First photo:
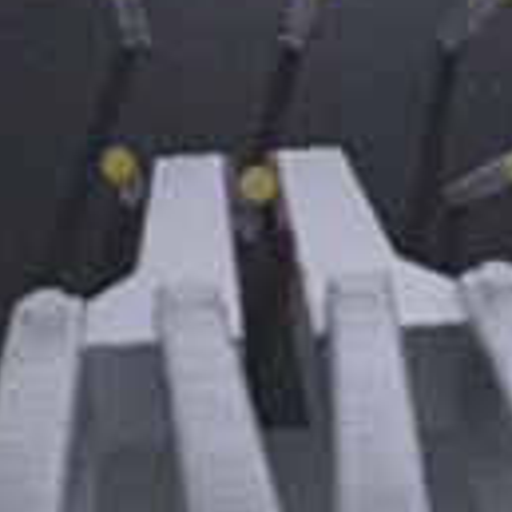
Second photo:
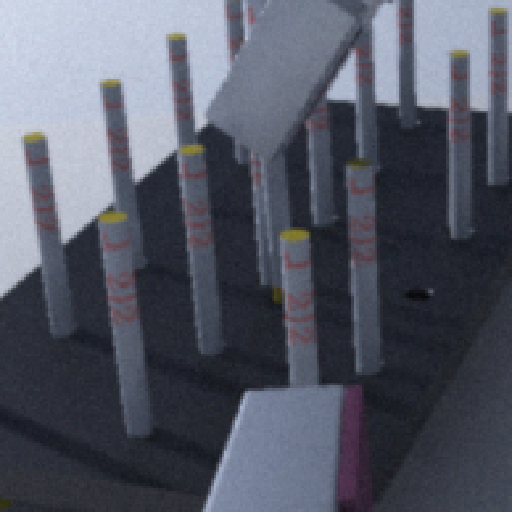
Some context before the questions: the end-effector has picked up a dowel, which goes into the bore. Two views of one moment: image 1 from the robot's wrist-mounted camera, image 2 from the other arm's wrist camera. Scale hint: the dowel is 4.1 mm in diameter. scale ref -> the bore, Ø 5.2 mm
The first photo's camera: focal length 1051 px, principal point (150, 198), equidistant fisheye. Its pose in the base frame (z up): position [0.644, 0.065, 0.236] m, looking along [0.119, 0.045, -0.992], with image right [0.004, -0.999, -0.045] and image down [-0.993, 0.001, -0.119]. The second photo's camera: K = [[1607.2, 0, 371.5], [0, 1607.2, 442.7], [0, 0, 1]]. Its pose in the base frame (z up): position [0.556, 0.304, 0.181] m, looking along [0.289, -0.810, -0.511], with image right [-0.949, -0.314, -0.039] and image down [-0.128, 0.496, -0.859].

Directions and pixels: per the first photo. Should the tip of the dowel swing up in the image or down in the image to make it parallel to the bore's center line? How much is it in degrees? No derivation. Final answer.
1° up
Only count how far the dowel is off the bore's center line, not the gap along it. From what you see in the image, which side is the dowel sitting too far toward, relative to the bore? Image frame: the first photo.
The left
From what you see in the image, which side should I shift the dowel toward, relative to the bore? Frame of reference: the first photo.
The right
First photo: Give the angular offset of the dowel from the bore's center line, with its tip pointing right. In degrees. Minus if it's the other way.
0
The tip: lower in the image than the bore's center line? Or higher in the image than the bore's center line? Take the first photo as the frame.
higher
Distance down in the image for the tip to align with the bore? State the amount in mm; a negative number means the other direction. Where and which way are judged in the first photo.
22.4
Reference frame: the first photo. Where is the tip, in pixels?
(242, 232)
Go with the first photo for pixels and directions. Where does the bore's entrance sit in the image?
(299, 360)
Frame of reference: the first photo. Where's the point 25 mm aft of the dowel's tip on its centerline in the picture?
(248, 215)
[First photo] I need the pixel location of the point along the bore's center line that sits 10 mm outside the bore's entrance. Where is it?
(305, 363)
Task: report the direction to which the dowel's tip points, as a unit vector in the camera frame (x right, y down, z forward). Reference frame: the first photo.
[0.05, 0.14, 0.99]
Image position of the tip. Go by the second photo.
(285, 298)
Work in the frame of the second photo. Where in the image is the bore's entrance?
(418, 294)
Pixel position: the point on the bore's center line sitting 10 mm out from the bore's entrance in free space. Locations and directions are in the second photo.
(417, 244)
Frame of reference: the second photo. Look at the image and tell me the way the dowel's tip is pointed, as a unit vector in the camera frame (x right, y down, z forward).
[0.06, 0.86, 0.51]
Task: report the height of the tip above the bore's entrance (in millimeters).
1.4
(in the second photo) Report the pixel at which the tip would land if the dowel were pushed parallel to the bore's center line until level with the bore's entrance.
(286, 305)
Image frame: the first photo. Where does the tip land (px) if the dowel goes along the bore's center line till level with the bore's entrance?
(242, 233)
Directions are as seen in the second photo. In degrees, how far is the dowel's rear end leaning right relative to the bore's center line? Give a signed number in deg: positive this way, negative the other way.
-1
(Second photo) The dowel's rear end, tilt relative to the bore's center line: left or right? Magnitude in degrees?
1° left
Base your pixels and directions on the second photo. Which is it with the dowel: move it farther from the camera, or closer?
Move it farther from the camera, 1.7 mm.
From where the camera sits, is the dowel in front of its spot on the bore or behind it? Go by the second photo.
in front
